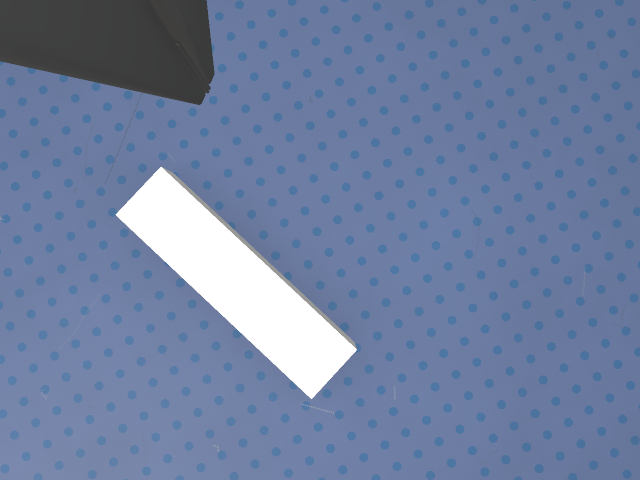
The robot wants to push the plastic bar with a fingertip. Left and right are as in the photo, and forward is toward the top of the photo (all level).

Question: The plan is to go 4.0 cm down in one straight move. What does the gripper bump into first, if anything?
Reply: Nothing
